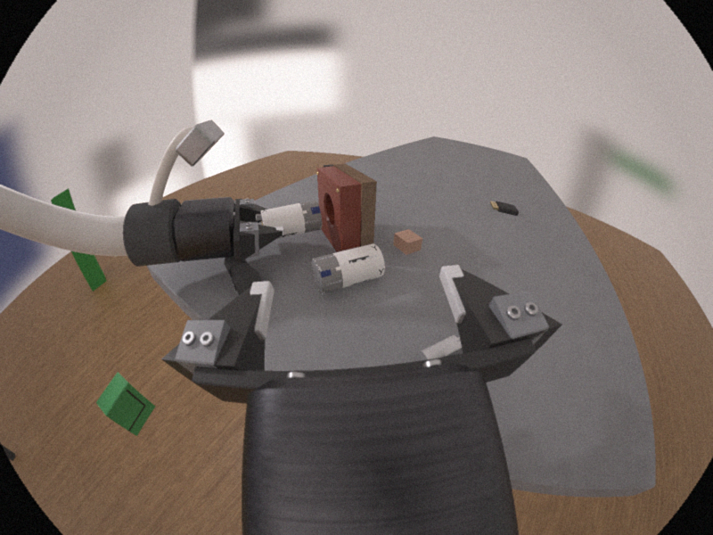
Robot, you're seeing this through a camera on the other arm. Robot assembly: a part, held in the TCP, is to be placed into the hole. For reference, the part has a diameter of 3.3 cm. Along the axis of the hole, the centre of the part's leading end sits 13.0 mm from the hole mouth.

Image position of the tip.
(317, 215)

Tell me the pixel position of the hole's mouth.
(328, 209)

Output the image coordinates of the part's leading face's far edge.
(314, 215)

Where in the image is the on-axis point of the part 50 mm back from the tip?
(273, 223)

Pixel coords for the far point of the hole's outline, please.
(324, 210)

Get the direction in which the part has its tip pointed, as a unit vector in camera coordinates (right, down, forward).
[0.91, -0.23, 0.34]

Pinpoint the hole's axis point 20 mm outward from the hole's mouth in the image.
(311, 213)

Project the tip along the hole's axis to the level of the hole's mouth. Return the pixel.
(329, 213)

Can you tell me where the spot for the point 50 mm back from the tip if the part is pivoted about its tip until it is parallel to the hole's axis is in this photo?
(273, 223)

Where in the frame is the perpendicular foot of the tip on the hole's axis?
(317, 211)

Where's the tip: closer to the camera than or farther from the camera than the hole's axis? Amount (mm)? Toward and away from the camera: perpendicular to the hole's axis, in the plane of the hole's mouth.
Can't tell exactly from this view: somewhere between 3.0 mm closer and 14.0 mm farther. A closer look or another angle would help.
